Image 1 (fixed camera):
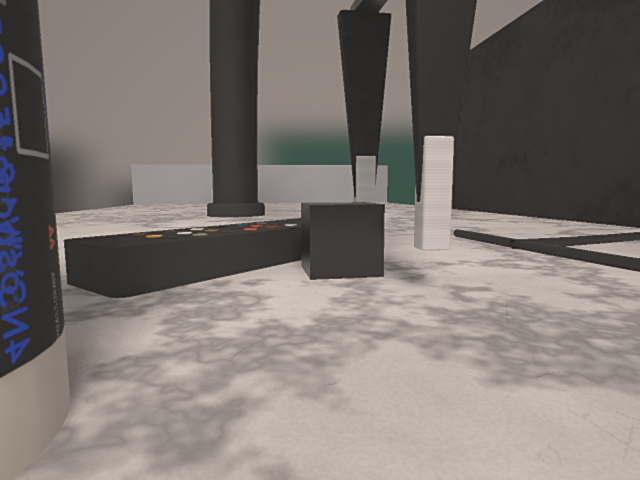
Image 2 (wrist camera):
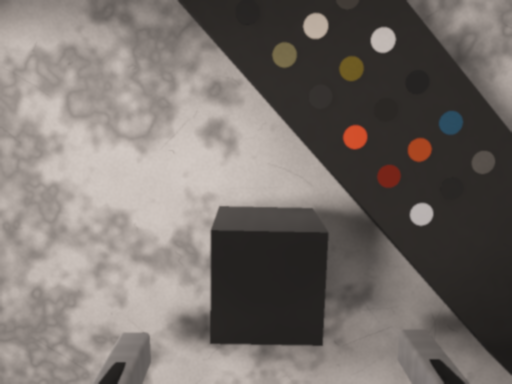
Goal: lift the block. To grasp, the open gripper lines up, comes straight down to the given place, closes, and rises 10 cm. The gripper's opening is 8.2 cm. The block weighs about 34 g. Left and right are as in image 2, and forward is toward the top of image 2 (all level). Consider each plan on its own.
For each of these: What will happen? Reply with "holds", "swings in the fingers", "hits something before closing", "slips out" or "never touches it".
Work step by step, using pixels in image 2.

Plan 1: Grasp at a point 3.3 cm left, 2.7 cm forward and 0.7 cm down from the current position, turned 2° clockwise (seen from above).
Open fingertips: (54, 259) and (298, 265)
Their height above the table: 0.9 cm
Way in: a finger hits the block at (307, 308).
Answer: hits something before closing

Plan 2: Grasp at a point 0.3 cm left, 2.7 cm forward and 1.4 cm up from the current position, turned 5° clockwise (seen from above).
Open fingertips: (127, 275) and (406, 296)
Their height above the table: 3.0 cm
Way in: clear.
The fingers overlap it by 0.3 cm from their tips.
Width at the pads: 3.2 cm
Once gripped, the pads press on it head-on.
Weight: about 34 g
Center of mass: (266, 269), 0.0 cm horizontally from the middle of where it's gripped
The pads can hold that.
Answer: holds

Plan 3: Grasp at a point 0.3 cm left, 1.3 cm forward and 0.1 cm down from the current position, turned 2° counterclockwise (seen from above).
Open fingertips: (140, 312) and (389, 302)
Their height above the table: 1.5 cm
Way in: clear.
The fingers overlap it by 1.8 cm from their tips.
Width at the pads: 3.2 cm
Once gripped, the pads press on it head-on.
Weight: about 34 g
Center of mass: (266, 269), 1.5 cm horizontally from the middle of where it's gripped
The pads can hold that.
Answer: holds

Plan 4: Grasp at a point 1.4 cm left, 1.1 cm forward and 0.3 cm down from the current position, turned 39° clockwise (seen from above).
Open fingertips: (131, 237) and (324, 382)
Their height above the table: 1.4 cm
Way in: clear.
The fingers overlap it by 2.0 cm from their tips.
They meet a corner or a slope.
That's too steep for friction to hold.
Answer: slips out

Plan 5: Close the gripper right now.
Open fingertips: (150, 348) and (397, 345)
Their height above the table: 1.7 cm
Way in: clear.
Between the pads: nothing. They close 0.5 cm to the side of it.
Answer: never touches it

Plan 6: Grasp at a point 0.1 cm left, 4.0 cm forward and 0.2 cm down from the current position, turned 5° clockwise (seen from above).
Open fingertips: (142, 217) and (397, 237)
Their height above the table: 1.5 cm
Way in: a finger hits the remote at (402, 251).
Answer: hits something before closing
